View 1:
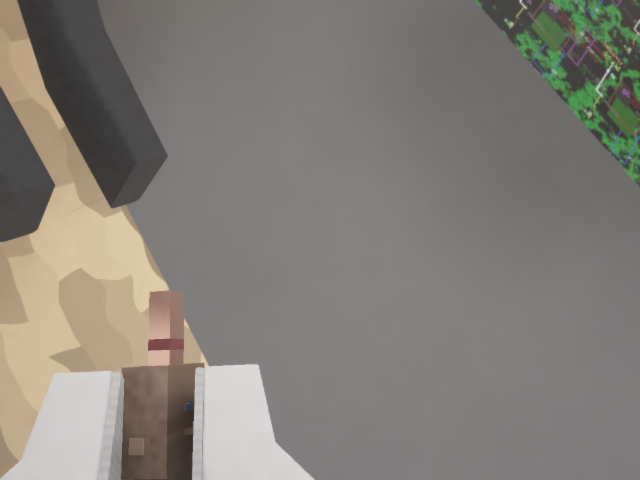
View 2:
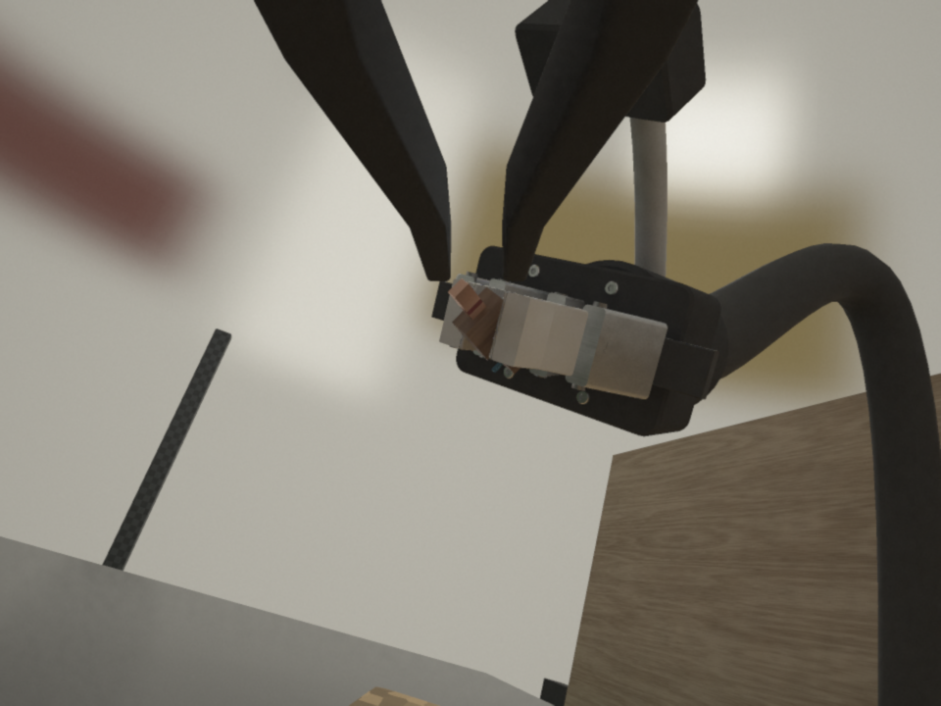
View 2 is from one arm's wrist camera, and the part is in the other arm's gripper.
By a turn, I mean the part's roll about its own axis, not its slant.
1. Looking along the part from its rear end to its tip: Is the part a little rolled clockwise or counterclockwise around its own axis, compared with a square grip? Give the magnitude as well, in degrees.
counterclockwise, 19 degrees
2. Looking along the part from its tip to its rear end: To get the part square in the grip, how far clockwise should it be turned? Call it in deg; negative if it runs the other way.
-19
